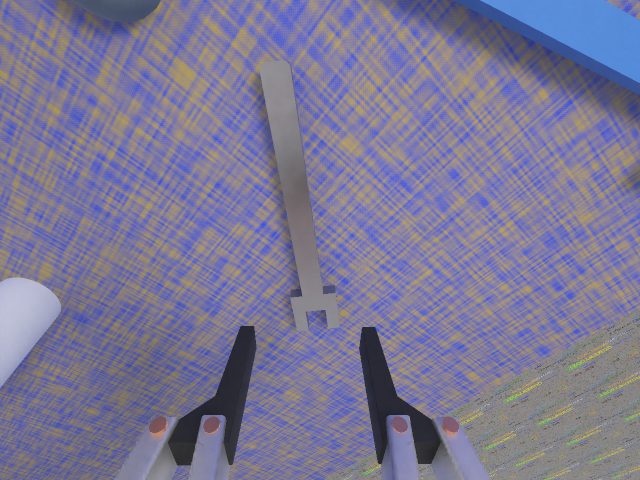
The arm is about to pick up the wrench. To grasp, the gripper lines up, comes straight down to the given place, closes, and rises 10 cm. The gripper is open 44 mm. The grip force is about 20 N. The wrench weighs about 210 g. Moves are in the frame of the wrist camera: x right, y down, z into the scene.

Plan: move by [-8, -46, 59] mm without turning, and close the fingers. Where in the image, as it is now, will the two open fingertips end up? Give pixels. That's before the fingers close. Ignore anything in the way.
[263, 231] and [335, 232]

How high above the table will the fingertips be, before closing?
13 mm

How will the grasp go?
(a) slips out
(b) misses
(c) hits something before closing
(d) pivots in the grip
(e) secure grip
b
